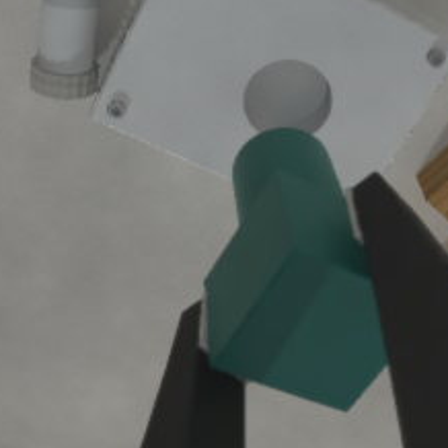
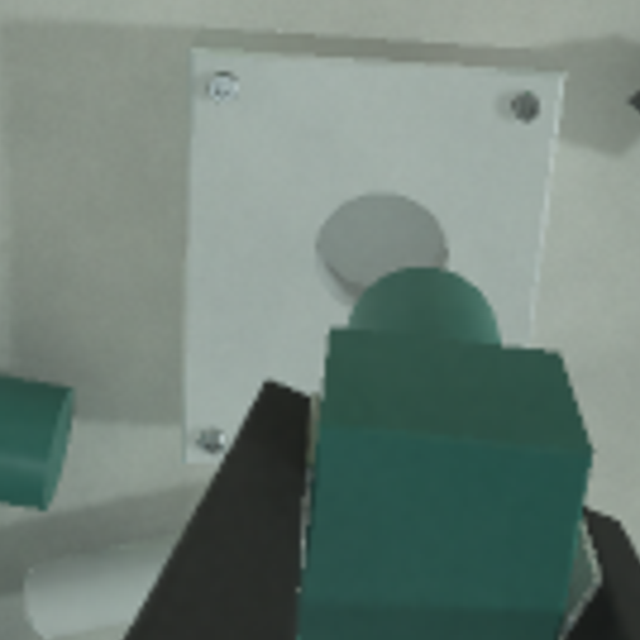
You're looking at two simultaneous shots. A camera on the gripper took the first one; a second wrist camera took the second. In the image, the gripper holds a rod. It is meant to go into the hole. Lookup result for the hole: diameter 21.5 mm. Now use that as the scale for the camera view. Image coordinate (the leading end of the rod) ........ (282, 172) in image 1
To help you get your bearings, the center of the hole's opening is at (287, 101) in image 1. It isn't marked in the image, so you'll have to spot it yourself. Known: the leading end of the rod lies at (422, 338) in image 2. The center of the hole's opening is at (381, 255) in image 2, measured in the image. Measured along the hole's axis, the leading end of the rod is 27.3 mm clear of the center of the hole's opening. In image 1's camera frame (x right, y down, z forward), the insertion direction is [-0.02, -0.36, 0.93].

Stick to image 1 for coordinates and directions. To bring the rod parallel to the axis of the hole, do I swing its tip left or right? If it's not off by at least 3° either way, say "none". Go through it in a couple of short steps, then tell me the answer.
Tip at (282, 172)
50 mm back along its center line: (320, 323)
If it were straight, that would be at (298, 322)
The difference has a component of 21.2 px right
At about 6.37 px/mm, that's 21.2 / 6.37 = 3.3 mm
Its tail end leans asin(3.3 / 50) = 4° that way, so its tip points left
=> right
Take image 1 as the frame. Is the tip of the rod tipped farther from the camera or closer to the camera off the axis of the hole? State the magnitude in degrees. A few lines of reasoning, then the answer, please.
If it were straight, the rod would be seen about 29° from end-on
It's seen about 30° from end-on
Its tail end leans 30 - 29 = 1° farther from the camera, so its tip points closer to the camera
=> closer, 1°
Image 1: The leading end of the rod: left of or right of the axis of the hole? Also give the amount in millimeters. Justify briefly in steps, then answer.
Tip at (282, 172), hole at (287, 101)
Gap along the axis ≈ 27.3 mm
Pushed straight in, it lands at (275, 118)
Its miss has a component of 14.2 px left
Scale that way ≈ 4.17 px/mm
Offset = 14.2 / 4.17 = 3.4 mm
=> left, 3.4 mm
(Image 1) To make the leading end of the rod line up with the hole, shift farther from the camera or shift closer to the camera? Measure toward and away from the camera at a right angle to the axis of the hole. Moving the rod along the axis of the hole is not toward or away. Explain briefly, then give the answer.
Image 1: tip at (282, 172), hole at (287, 101)
Image 2: tip at (422, 338), hole at (381, 255)
Let g be the gap along the axis, d the offset away from image 1's camera, and s the offset to the right in image 1
s ≈ -3.4 mm
In image 1 it looks 14.6 mm out along the axis: 0.4 g + 0.92 d + 0.02 s = 14.6
In image 2 it looks 11.7 mm out along the axis: 0.39 g - 0.44 d - 0.81 s = 11.7
Solving: g = 27.5 mm, d = 4.0 mm
=> closer
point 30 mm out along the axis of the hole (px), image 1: (296, 159)
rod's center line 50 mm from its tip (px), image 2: (437, 538)
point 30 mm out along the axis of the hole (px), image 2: (384, 341)
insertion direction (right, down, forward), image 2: [0.00, -0.34, 0.94]
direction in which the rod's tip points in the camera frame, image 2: [0.02, -0.28, 0.96]
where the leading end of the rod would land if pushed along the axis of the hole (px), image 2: (413, 260)
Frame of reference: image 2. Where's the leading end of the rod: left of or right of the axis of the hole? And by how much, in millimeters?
right, 5.2 mm
